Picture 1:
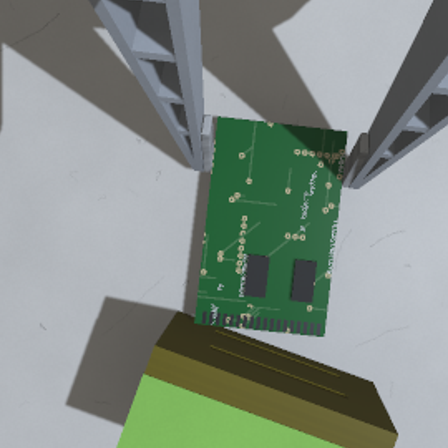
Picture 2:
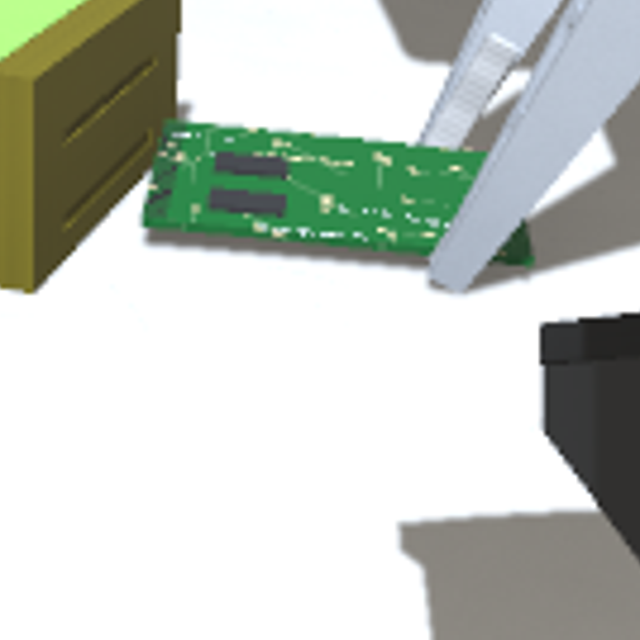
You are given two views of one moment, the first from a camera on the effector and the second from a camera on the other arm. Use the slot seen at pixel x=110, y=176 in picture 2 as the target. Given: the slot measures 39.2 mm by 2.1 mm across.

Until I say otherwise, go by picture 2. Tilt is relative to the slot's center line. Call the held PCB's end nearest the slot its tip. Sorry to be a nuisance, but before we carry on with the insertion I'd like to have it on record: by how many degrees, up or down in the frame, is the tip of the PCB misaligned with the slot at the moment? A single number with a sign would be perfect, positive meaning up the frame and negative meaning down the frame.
-5°

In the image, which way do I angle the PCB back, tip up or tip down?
Tip up

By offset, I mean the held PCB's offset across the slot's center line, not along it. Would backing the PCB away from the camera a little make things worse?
Yes

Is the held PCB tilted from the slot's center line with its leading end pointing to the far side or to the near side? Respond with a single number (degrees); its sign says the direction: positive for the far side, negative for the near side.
-13

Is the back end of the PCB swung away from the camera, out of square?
Yes

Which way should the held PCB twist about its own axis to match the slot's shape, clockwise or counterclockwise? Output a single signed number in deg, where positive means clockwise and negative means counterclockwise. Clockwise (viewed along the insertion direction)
+2
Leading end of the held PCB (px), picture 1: (259, 329)
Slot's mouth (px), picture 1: (278, 354)
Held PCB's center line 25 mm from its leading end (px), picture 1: (269, 246)
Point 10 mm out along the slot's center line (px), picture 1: (289, 322)
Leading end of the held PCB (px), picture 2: (153, 169)
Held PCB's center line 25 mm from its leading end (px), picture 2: (303, 184)
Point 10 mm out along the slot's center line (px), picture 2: (168, 186)
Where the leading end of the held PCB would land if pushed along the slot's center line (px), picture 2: (126, 165)
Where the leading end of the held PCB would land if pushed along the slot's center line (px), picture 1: (254, 344)

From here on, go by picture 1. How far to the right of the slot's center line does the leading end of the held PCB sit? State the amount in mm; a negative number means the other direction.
-7.7
